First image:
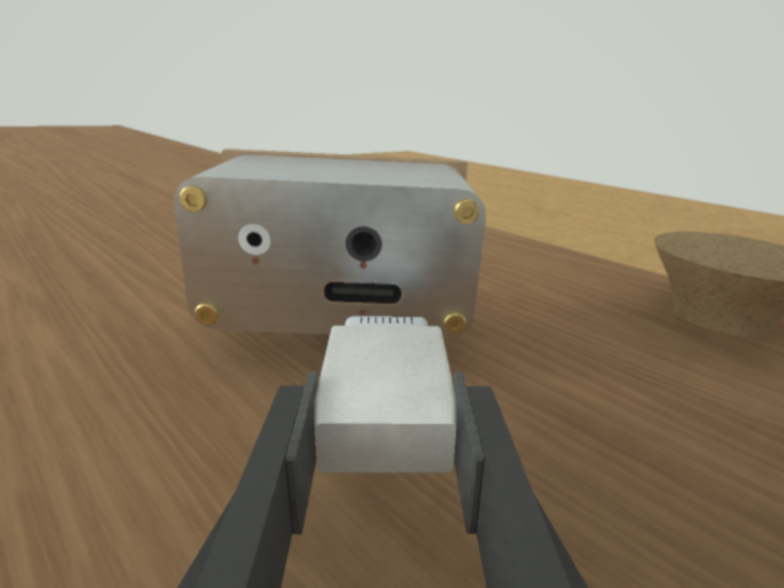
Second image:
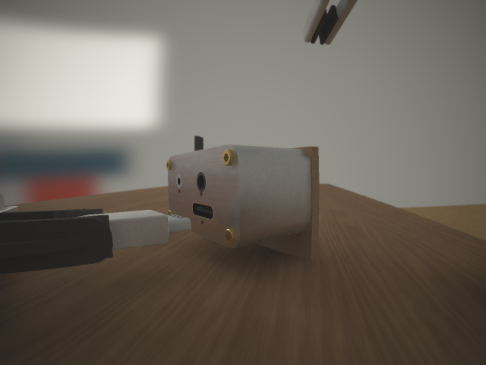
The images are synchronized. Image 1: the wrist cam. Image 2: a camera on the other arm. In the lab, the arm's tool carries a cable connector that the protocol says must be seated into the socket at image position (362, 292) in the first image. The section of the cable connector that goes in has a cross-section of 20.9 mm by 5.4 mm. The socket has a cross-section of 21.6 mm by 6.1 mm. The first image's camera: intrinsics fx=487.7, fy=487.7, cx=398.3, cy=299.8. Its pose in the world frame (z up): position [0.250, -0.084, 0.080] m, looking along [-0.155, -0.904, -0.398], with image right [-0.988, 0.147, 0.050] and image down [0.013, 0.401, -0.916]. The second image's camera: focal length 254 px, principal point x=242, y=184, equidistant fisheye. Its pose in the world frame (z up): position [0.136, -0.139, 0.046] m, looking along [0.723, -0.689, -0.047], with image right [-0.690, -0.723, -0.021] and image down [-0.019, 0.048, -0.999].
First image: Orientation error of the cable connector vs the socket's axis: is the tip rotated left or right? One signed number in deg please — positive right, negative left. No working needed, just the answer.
0

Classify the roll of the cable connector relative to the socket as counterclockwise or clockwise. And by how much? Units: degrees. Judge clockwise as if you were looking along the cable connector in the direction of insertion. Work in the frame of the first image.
counterclockwise, 2°

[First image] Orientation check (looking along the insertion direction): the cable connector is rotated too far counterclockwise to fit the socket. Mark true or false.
True

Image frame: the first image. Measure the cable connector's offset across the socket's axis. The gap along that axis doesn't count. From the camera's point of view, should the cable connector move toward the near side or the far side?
Toward the near side.

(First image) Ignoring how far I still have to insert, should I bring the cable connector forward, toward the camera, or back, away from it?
I should bring it forward.

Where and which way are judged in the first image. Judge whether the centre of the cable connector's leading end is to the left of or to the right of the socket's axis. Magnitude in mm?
right, 6.9 mm

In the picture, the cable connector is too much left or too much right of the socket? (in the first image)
Too much right

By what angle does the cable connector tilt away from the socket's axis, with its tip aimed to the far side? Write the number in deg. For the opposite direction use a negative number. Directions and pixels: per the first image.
0
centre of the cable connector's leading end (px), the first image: x=386, y=326
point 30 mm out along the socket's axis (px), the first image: x=356, y=345
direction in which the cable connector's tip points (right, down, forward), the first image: [-0.02, -0.40, 0.92]
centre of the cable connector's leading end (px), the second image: x=181, y=222
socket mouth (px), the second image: x=202, y=210
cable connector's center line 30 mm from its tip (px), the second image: x=115, y=229
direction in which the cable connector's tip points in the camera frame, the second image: [0.81, -0.05, 0.59]
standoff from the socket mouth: 13.8 mm
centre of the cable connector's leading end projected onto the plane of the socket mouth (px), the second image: x=208, y=218
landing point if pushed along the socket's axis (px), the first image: x=386, y=304
